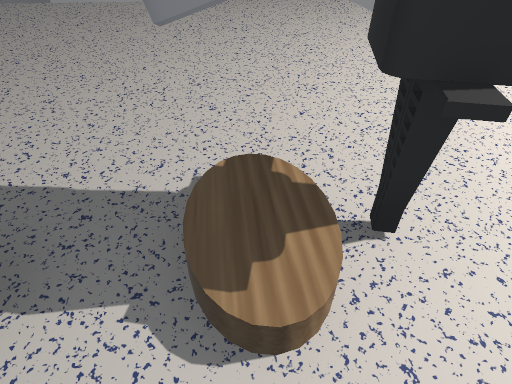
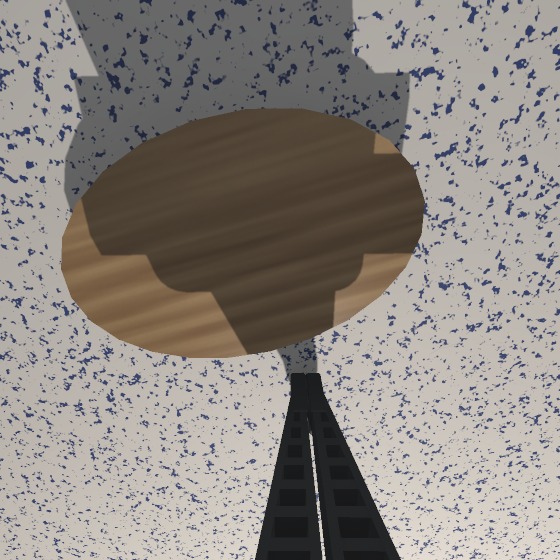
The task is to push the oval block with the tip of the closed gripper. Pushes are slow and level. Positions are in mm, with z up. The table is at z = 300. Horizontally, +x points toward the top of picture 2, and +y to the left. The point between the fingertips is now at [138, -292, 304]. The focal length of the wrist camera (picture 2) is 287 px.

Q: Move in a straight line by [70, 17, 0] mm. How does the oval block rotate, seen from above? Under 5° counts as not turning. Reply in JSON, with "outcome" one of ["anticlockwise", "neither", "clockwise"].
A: {"outcome": "anticlockwise"}

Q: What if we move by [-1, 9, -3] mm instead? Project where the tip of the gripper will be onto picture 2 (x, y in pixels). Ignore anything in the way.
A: [284, 380]

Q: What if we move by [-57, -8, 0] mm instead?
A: [316, 471]
